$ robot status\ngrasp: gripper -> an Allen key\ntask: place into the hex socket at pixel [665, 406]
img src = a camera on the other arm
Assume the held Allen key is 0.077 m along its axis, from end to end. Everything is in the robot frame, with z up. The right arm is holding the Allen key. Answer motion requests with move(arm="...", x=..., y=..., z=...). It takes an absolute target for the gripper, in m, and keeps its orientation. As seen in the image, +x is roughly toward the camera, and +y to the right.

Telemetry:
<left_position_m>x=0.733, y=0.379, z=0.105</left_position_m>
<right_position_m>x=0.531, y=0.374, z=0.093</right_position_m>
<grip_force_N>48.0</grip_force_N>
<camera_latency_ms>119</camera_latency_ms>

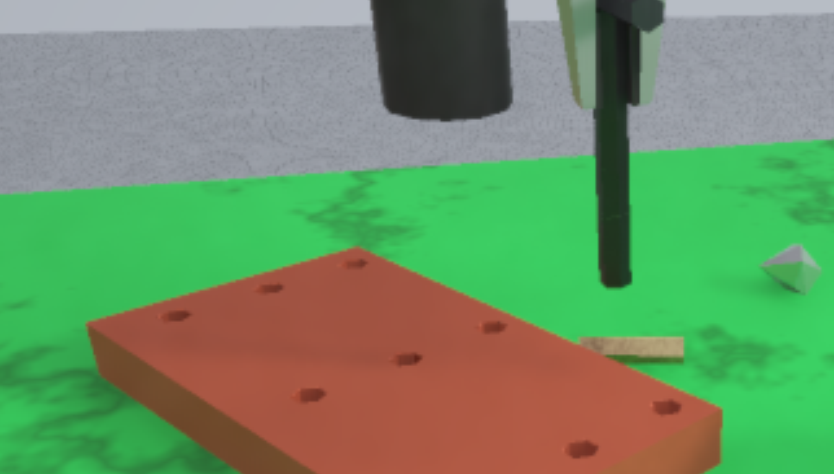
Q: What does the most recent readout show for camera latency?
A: 119 ms
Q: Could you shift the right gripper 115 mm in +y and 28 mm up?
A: move(arm="right", x=0.531, y=0.489, z=0.121)
